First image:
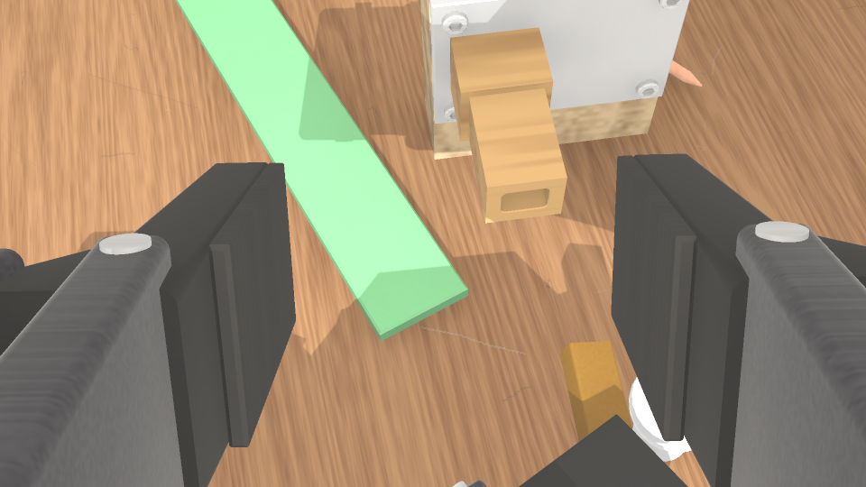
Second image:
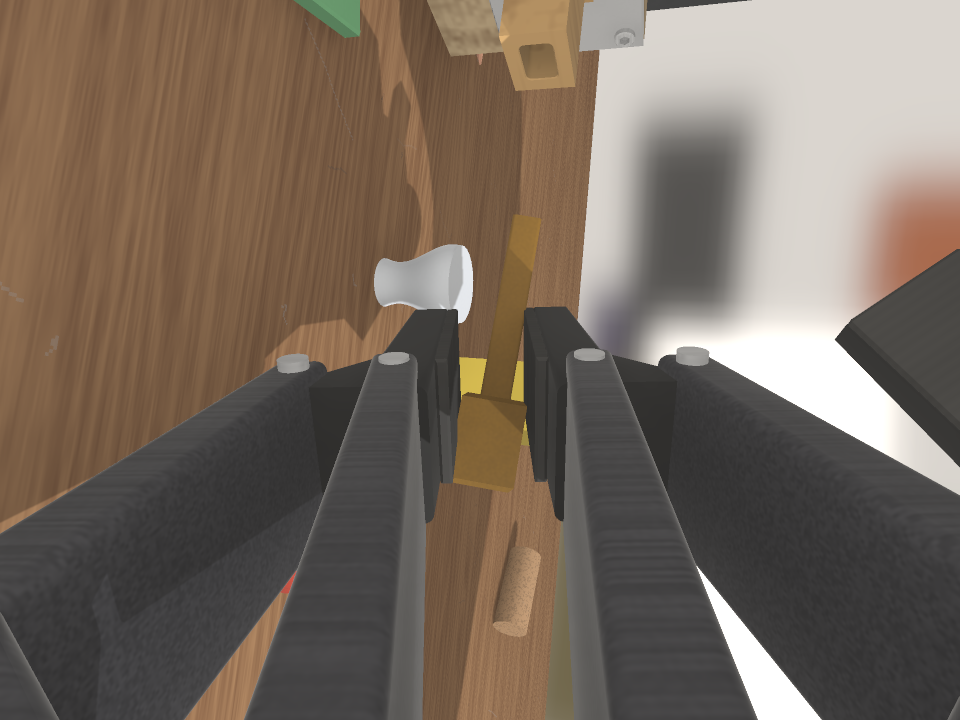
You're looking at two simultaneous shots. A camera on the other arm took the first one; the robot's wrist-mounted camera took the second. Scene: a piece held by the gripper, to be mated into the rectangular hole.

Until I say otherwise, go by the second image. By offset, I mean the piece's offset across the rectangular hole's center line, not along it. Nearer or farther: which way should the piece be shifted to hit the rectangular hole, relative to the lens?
Nearer
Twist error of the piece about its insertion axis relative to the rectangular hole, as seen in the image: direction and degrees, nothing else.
clockwise 14°
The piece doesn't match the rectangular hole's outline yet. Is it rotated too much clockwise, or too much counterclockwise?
It's rotated too much clockwise.
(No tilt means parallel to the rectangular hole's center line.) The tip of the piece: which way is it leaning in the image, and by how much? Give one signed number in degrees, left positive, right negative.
-3°
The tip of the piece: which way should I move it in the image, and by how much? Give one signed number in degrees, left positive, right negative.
3°
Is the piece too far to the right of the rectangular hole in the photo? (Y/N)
Y
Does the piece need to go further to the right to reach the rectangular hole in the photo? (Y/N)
N
